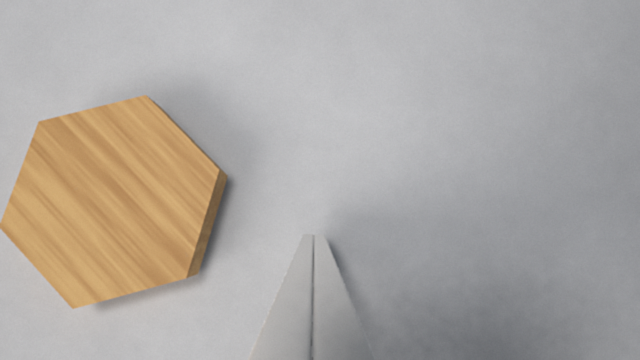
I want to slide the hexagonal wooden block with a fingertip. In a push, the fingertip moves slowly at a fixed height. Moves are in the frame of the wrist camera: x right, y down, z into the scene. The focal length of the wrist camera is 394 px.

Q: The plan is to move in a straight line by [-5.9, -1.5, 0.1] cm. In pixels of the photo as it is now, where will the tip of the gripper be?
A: [147, 207]

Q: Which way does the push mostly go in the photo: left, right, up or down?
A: left

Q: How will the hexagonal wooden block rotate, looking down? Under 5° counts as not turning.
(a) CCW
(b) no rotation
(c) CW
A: b

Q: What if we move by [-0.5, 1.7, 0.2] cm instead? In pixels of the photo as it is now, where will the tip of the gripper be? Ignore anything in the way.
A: [299, 296]
